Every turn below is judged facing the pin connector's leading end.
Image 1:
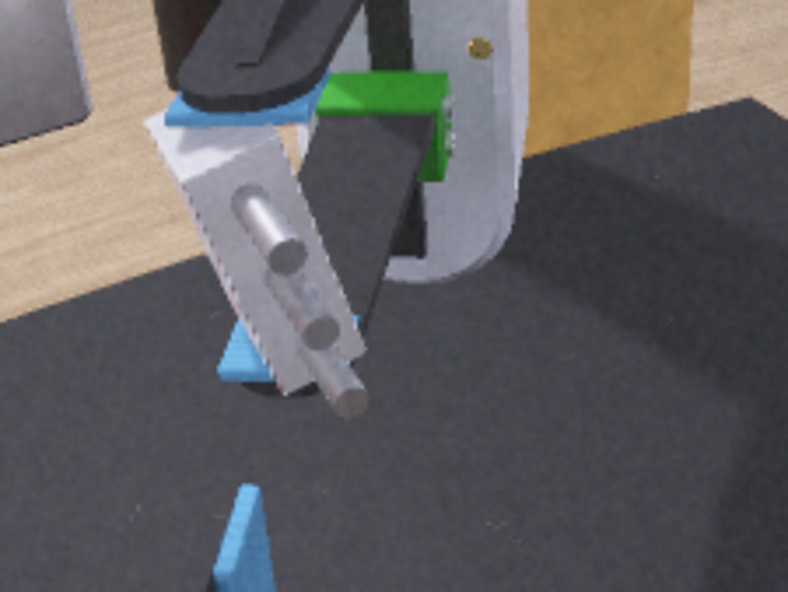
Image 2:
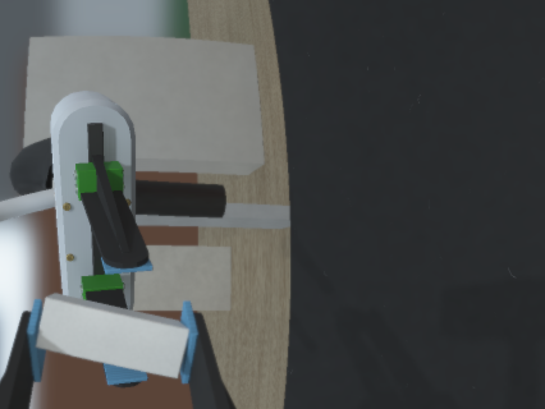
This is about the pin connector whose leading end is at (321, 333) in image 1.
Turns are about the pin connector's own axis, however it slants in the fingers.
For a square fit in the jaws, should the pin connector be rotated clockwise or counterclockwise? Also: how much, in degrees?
12° clockwise
